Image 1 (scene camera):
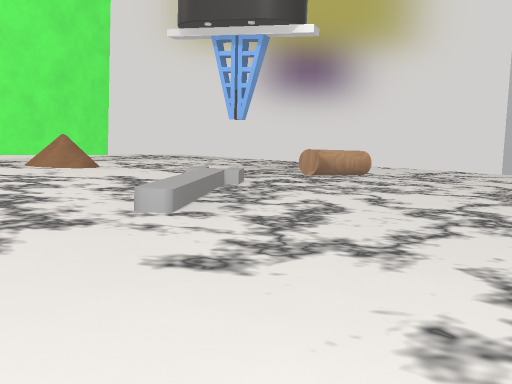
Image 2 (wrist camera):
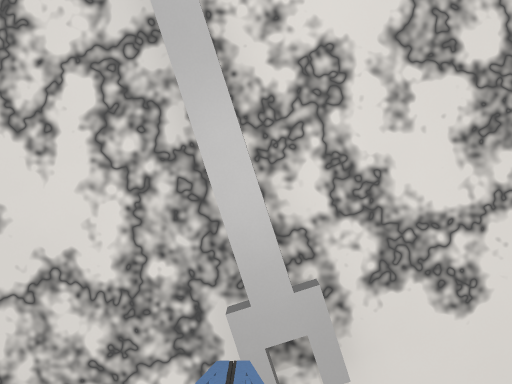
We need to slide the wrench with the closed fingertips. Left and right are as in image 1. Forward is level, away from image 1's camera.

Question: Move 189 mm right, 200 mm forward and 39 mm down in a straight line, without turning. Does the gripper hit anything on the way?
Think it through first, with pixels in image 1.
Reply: Path of the gripper's tip: [237, 119] to [411, 168]
Height above the table: 49 mm to 10 mm
Nothing is in the way.
Answer: No.
